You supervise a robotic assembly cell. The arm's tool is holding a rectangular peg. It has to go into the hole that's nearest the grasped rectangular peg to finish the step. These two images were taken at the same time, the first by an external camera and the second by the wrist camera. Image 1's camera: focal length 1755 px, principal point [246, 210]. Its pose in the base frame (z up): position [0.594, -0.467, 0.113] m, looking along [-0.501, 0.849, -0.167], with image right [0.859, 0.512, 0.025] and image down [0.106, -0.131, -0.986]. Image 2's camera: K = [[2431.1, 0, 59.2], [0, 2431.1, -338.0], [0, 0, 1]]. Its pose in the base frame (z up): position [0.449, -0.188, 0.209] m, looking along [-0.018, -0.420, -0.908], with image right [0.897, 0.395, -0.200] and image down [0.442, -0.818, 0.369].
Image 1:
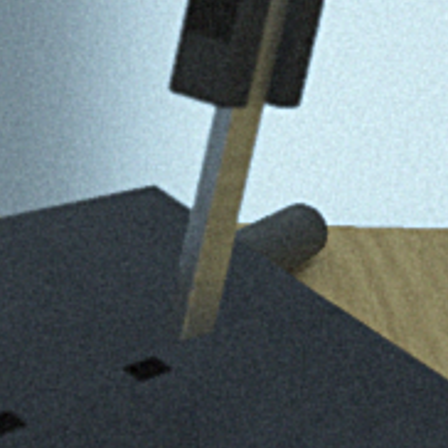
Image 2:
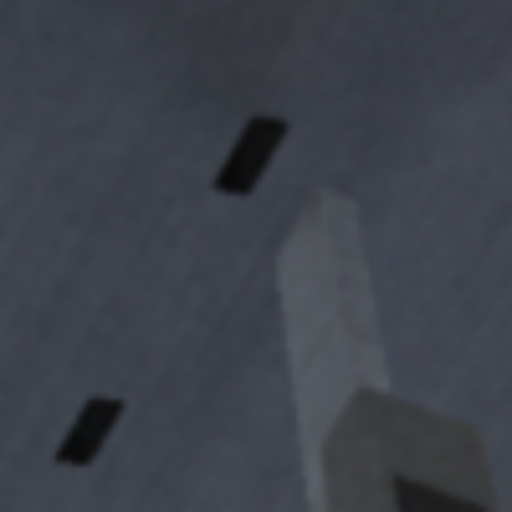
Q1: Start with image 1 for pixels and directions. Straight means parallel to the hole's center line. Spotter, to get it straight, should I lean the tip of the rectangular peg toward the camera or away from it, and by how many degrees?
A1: Away from the camera, 10°

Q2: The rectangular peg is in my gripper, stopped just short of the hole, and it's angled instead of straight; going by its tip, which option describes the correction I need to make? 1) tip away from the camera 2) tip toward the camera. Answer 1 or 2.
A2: 1
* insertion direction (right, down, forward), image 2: [-0.19, -0.52, 0.83]
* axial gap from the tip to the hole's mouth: 7.5 mm
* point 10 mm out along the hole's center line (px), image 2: [285, 253]
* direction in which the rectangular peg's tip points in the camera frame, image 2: [0.00, -0.38, 0.92]
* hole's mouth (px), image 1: [147, 369]

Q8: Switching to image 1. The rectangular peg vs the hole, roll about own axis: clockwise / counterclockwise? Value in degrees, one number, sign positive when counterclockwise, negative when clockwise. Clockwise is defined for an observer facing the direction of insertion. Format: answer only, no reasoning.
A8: -1
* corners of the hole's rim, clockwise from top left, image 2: [252, 113], [292, 122], [248, 197], [208, 189]
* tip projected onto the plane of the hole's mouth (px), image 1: [166, 381]
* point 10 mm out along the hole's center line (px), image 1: [176, 302]
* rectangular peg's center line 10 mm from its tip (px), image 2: [329, 320]

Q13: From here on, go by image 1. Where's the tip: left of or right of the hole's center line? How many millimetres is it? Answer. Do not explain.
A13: 2.9 mm right

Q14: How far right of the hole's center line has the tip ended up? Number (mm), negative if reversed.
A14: 2.9
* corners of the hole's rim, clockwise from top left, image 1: [119, 368], [154, 355], [174, 369], [140, 382]

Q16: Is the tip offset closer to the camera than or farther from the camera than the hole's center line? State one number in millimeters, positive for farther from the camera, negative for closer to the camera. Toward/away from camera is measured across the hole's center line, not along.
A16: -1.1
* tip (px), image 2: [315, 232]
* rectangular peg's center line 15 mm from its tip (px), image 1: [215, 216]
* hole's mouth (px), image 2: [250, 156]
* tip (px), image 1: [188, 332]
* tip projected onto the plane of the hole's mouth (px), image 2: [287, 161]

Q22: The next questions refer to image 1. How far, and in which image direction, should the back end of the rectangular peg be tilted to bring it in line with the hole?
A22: 10° to the right

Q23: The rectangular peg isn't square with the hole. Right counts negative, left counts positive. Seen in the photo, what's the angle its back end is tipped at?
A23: 10°
